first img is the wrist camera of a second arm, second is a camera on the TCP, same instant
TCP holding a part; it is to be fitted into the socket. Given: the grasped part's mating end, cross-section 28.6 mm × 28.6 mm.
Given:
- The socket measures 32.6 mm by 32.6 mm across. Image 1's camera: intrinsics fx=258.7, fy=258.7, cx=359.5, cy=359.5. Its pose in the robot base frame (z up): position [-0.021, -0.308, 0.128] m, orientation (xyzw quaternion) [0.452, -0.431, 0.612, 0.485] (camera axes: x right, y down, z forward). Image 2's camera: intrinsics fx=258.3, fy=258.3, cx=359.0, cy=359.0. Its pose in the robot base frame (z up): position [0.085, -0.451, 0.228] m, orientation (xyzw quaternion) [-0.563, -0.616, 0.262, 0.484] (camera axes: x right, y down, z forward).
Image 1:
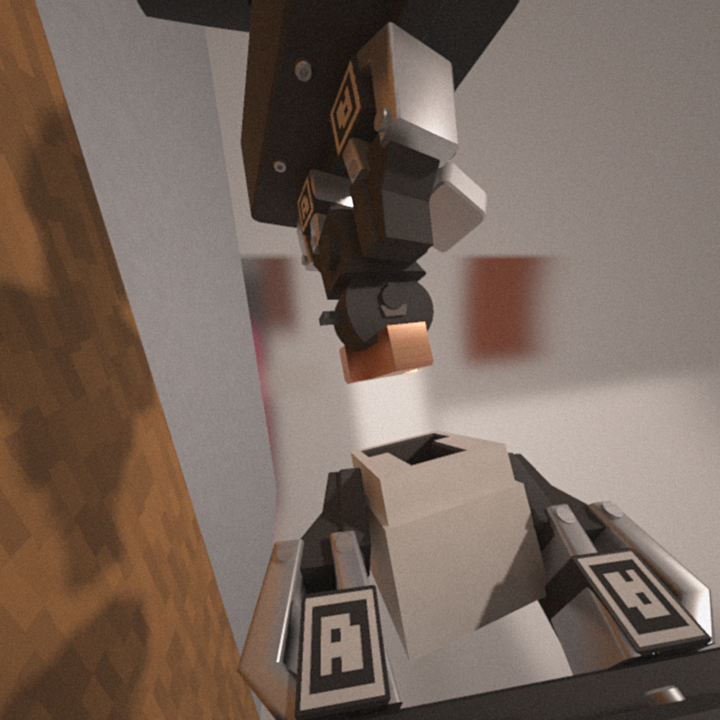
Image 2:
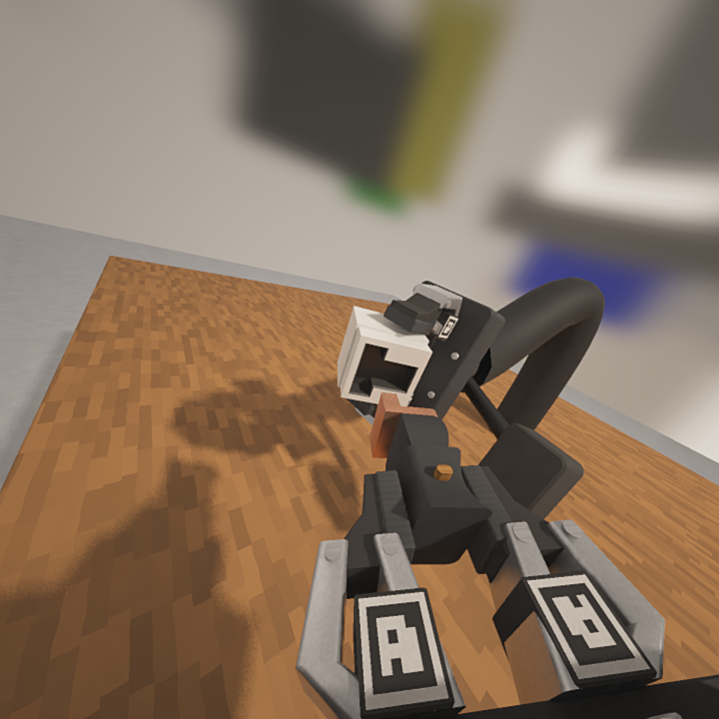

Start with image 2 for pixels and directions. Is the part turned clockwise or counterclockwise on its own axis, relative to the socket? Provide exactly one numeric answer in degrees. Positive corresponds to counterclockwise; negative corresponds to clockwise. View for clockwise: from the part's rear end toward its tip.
7
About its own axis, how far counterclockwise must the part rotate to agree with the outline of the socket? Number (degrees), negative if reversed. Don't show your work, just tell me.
-7
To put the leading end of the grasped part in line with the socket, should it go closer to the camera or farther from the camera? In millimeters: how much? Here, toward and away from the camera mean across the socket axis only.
closer, 7.2 mm
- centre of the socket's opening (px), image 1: (415, 448)
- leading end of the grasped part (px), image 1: (394, 374)
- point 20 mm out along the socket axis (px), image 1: (404, 394)
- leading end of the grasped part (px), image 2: (402, 416)
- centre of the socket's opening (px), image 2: (385, 375)
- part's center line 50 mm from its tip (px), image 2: (435, 521)
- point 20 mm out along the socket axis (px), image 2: (391, 397)
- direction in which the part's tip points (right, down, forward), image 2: [-0.08, -0.50, 0.86]
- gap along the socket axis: 28.0 mm
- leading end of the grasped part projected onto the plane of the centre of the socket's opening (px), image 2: (391, 383)
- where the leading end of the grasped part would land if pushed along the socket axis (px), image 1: (411, 454)
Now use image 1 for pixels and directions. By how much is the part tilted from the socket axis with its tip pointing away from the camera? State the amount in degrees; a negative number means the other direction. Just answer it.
0
